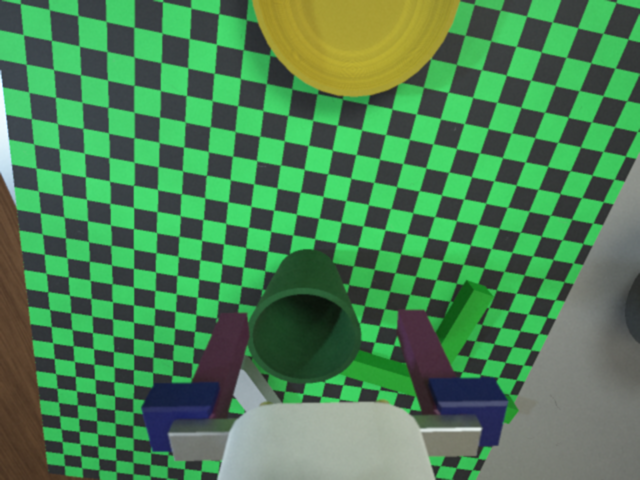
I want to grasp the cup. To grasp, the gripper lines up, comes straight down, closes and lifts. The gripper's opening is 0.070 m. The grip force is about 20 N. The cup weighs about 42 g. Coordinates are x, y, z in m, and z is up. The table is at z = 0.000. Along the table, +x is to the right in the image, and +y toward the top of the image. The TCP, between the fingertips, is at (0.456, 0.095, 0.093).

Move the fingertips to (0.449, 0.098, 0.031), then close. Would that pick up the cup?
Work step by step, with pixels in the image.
Open fingertips: (254, 261) and (366, 258)
Their height above the table: 0.031 m
Way in: clear.
The fingers overlap it by 0.042 m from their tips.
They meet a corner or a slope.
That's too steep for friction to hold.
Answer: No.
